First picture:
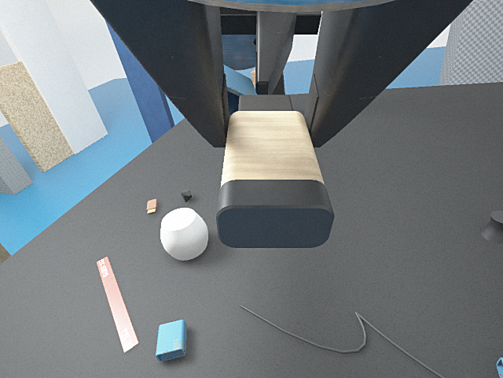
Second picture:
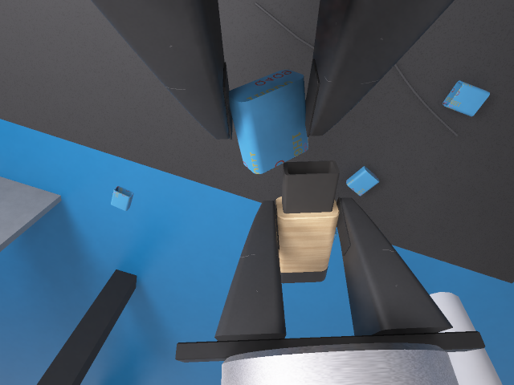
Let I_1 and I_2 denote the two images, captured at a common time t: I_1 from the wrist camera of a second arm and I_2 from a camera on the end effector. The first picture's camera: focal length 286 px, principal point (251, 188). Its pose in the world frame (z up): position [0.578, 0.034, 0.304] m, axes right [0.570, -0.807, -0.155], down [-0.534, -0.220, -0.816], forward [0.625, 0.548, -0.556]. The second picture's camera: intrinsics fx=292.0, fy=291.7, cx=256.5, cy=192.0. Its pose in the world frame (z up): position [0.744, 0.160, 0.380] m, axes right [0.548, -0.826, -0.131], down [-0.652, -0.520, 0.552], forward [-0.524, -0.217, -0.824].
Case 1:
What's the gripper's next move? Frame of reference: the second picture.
Swing the grasped box lid's back end 8 degrees to the right and 2 degrees further from the camera, pivoting on its leading end. Roll it 30 degrees clockwise, as seen from its back end. Move the grasped box lid 16.4 mm to the right. Then guide it straight on.
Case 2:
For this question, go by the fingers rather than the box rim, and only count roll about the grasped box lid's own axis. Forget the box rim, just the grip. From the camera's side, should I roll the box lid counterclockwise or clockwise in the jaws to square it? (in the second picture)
clockwise
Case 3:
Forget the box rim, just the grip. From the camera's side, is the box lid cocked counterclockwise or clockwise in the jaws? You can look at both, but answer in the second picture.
counterclockwise
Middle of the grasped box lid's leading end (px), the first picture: (233, 105)
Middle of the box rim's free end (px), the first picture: (264, 105)
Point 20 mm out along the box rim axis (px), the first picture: (263, 89)
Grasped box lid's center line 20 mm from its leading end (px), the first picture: (229, 89)
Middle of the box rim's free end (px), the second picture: (310, 167)
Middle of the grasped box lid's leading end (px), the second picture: (276, 155)
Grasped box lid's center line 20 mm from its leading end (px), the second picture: (270, 115)
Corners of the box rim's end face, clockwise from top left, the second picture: (282, 162), (335, 160), (340, 173), (285, 175)
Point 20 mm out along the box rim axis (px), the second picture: (315, 128)
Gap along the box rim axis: 5.8 mm
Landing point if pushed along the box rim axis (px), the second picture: (275, 165)
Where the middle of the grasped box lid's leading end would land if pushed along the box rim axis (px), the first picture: (232, 110)
